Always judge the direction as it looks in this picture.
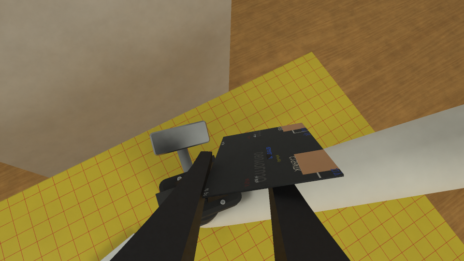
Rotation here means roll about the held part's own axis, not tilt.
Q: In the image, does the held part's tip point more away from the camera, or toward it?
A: Away
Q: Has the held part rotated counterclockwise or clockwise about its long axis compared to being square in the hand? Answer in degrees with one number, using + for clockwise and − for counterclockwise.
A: -14
